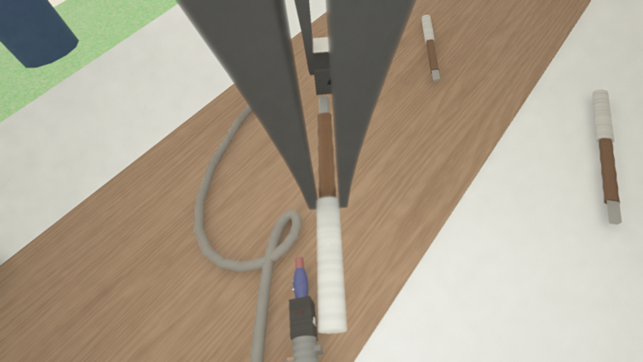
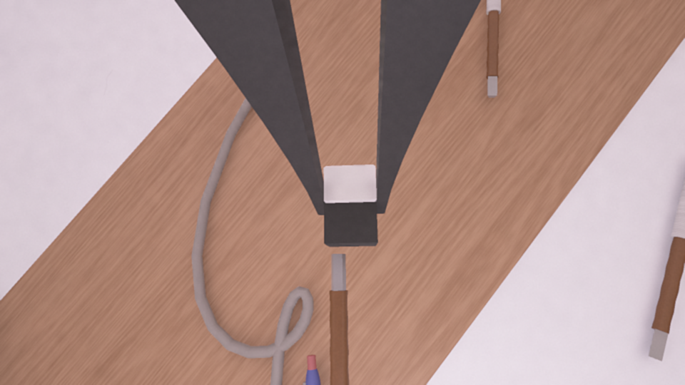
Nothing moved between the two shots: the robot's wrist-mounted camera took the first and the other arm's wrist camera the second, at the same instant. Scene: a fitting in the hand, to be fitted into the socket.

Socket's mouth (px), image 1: [333, 82]
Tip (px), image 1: [323, 97]
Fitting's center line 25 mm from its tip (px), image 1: [325, 139]
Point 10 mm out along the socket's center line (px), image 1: [334, 97]
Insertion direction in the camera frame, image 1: [-0.02, -0.81, 0.59]
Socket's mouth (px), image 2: [351, 245]
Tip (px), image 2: [338, 253]
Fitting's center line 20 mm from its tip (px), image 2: [338, 317]
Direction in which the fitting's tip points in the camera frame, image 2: [-0.01, -0.98, 0.20]
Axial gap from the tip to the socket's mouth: 0.23 cm
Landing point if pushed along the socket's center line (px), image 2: [337, 246]
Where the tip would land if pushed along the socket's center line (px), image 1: [323, 94]
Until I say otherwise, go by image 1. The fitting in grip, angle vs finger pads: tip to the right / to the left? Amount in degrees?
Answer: 0 degrees
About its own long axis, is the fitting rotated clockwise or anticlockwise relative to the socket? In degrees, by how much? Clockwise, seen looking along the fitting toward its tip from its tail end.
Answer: Anticlockwise, 3 degrees
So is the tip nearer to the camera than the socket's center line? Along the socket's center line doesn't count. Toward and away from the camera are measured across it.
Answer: No
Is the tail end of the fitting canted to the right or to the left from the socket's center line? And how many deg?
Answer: 0 degrees
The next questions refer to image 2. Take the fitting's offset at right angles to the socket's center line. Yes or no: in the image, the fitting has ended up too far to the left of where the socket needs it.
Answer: Yes
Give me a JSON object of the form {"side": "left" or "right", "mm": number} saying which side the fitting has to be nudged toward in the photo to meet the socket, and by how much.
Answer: {"side": "right", "mm": 4.5}
